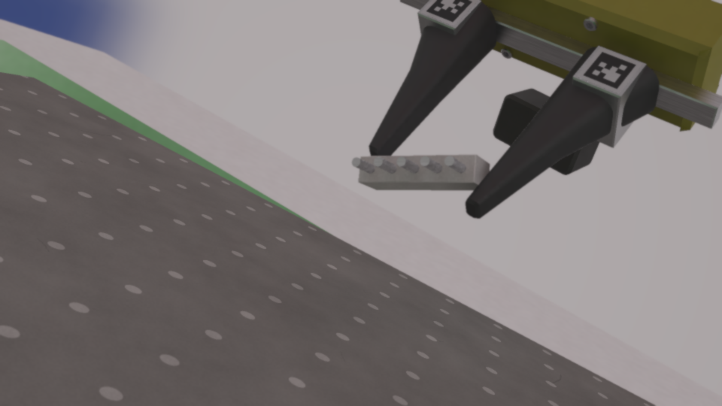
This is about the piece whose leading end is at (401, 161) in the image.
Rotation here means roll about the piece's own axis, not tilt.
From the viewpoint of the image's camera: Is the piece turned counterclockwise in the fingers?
yes
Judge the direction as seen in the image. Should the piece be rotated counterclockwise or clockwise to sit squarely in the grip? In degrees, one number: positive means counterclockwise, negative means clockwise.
-26.1
